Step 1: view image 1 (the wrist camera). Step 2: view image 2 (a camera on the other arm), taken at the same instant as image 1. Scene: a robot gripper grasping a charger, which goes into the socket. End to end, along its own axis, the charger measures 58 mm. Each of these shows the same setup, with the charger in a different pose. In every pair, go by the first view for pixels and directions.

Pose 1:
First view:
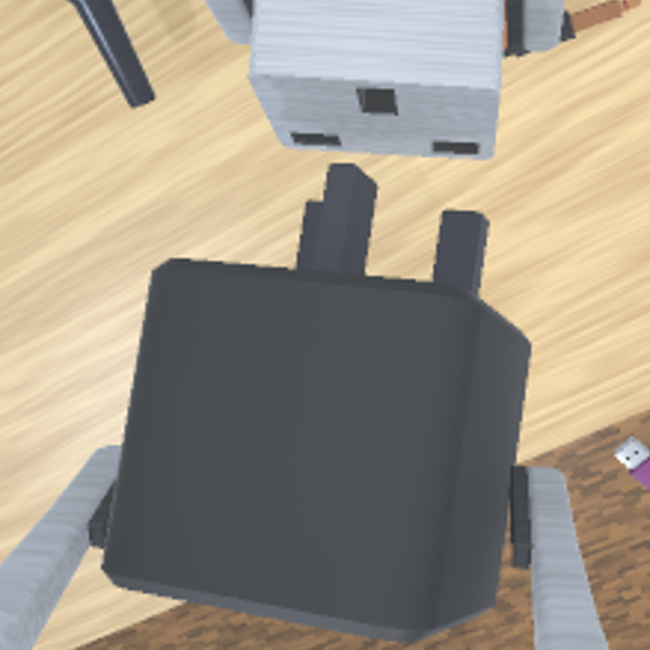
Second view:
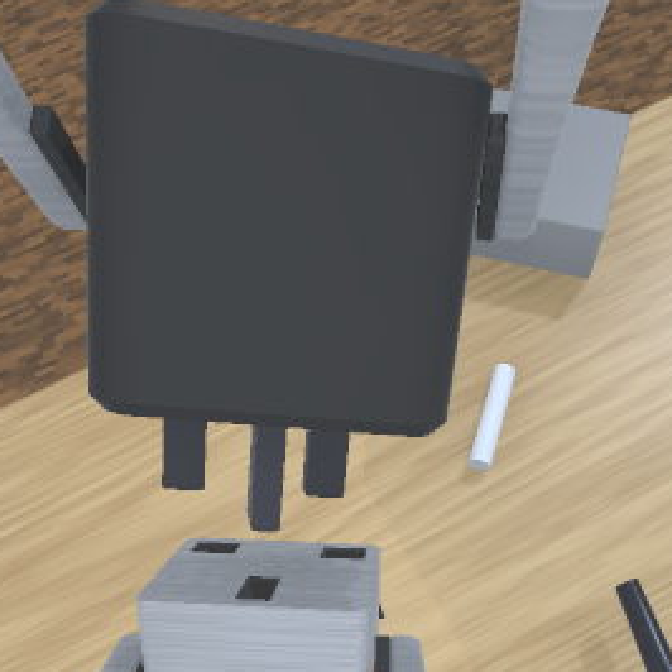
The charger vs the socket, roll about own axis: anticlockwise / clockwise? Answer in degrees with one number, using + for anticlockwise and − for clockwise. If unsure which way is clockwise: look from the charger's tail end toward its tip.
16

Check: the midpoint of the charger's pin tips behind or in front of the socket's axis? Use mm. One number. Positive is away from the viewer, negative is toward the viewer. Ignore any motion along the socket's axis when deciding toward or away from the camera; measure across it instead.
-5.3

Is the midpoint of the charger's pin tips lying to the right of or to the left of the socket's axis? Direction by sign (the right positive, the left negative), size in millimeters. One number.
-0.4

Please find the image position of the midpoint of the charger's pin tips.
(374, 189)

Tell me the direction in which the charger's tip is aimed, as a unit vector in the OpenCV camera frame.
[0.14, -0.99, 0.07]

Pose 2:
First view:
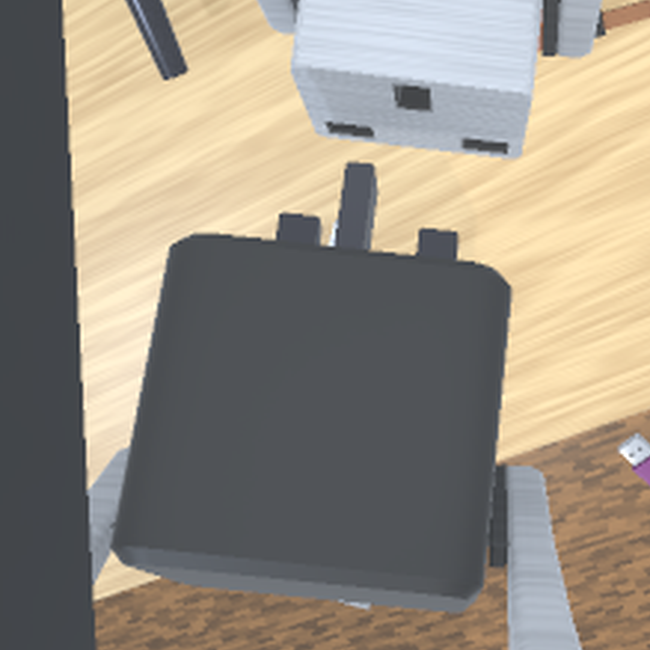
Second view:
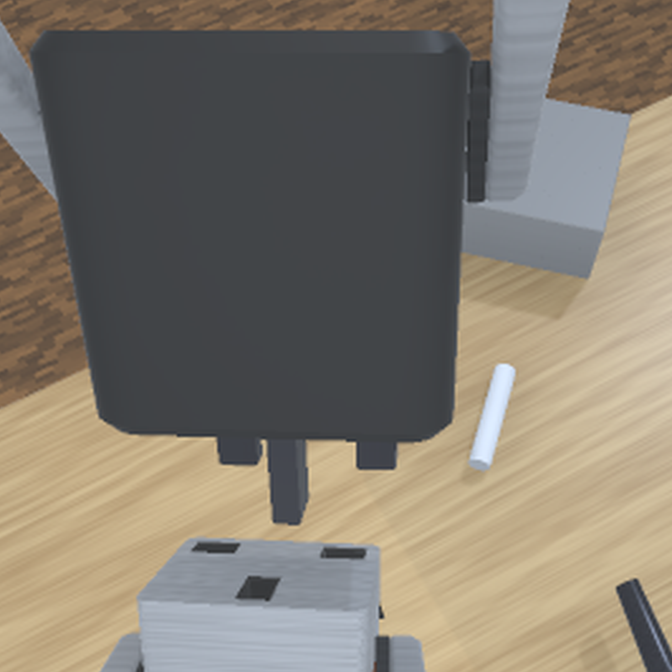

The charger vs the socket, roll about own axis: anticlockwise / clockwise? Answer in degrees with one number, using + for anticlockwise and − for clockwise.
0

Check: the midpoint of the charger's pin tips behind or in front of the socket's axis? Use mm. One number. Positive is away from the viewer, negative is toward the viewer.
-1.4

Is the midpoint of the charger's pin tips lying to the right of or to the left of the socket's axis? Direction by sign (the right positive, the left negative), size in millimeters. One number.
-5.8

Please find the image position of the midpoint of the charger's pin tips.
(366, 198)

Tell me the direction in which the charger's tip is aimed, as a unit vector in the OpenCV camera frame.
[0.10, -0.96, 0.27]
